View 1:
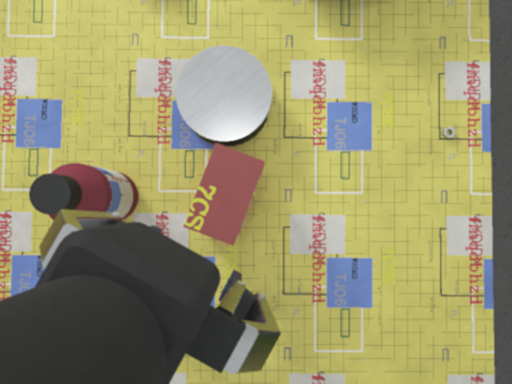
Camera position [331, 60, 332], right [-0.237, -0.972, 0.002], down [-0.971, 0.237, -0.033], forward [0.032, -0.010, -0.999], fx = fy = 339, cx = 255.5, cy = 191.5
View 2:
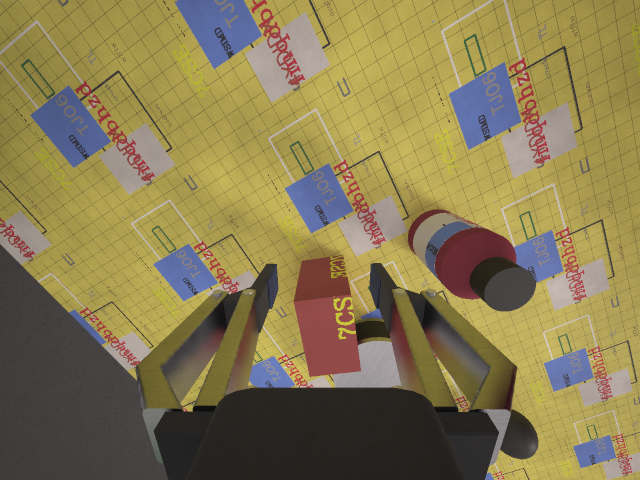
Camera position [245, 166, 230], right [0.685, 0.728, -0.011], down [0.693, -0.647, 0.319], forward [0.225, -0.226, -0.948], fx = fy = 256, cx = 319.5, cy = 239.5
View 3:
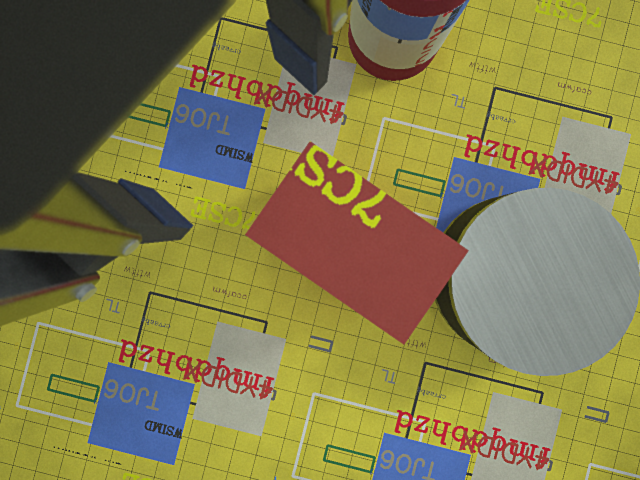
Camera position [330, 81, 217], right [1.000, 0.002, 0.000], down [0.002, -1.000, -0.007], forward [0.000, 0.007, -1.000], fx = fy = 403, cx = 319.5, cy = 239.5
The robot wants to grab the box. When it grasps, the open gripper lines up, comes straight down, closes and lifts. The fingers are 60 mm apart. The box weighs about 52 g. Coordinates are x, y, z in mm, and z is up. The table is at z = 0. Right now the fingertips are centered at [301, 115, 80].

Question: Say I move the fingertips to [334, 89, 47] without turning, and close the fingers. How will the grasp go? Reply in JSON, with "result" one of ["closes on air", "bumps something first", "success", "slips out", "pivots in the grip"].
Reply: {"result": "success"}

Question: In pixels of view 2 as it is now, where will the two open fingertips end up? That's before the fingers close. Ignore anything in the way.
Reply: [290, 304] and [363, 303]

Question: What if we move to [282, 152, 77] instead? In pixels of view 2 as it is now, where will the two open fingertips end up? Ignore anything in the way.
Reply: [298, 216] and [396, 216]

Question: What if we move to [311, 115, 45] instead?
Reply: [294, 264] and [370, 264]

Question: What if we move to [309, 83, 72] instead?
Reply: [256, 305] and [340, 305]

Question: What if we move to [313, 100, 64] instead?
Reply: [278, 289] and [360, 289]
